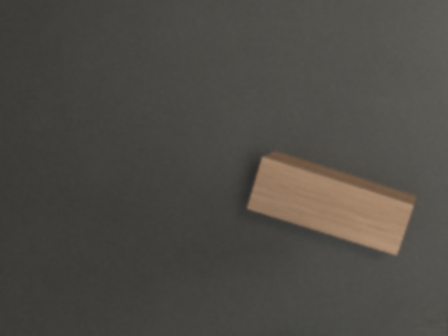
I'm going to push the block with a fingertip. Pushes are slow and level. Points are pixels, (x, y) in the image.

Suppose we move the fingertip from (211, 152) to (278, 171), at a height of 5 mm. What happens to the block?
It slides along with almost no turn.
